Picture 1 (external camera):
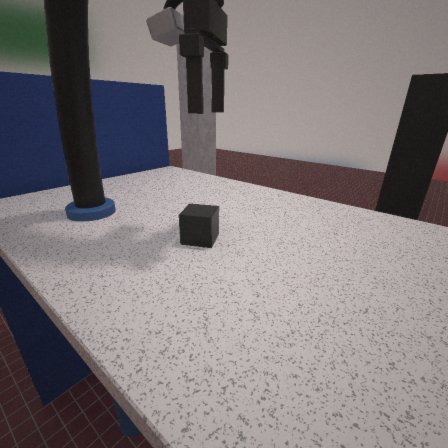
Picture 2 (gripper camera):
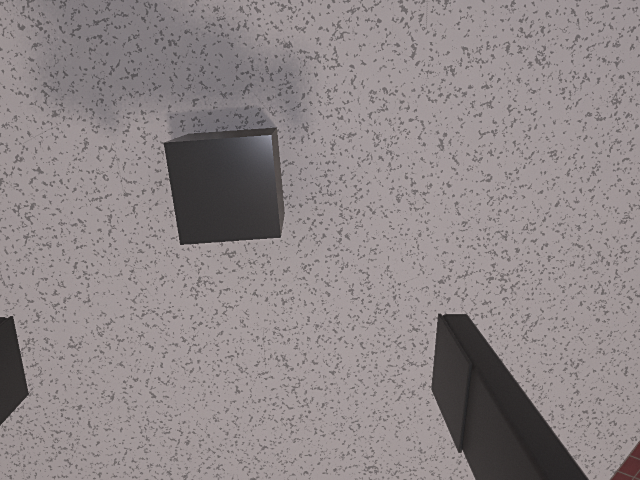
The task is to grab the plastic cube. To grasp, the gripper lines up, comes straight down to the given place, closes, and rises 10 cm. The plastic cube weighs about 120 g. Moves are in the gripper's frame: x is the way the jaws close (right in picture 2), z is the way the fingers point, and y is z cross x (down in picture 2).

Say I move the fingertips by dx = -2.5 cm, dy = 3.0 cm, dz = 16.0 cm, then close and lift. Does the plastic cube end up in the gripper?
No

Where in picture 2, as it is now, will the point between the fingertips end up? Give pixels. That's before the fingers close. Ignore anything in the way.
[230, 250]

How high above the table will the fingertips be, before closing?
3.3 cm

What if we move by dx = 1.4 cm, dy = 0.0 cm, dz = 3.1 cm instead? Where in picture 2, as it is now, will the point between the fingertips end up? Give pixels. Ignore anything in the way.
[299, 294]

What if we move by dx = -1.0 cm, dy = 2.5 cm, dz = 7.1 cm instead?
[235, 313]

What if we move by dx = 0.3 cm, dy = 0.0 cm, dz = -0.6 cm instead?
[240, 372]

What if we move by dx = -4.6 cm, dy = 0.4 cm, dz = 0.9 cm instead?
[41, 350]
